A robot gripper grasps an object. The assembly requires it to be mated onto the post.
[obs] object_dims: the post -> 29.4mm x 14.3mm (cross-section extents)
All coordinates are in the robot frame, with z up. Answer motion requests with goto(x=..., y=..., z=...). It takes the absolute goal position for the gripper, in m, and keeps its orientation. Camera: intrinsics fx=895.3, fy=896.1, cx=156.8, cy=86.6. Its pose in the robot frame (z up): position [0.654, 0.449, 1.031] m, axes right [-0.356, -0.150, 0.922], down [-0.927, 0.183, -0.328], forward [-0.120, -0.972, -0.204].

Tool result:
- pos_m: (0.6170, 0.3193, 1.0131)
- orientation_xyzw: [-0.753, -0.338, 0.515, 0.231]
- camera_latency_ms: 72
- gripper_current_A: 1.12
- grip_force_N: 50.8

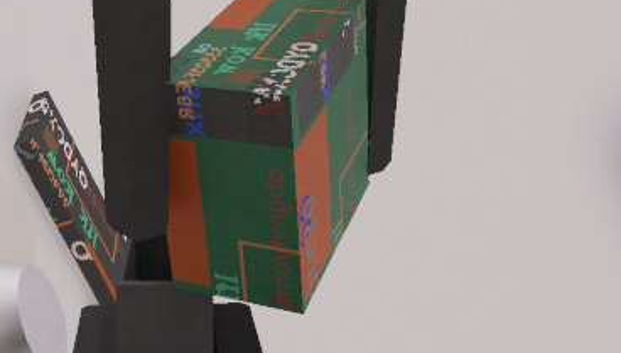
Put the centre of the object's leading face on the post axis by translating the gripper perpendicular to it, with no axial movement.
goto(x=0.6234, y=0.3164, z=0.9968)
